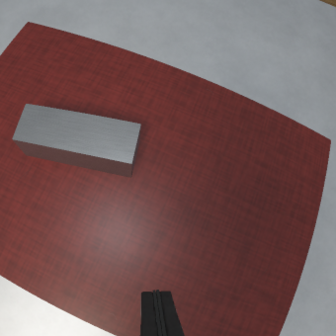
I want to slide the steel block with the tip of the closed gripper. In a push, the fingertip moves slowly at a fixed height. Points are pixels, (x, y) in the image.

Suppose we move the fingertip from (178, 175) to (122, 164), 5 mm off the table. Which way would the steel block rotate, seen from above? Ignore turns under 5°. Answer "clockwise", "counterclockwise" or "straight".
straight
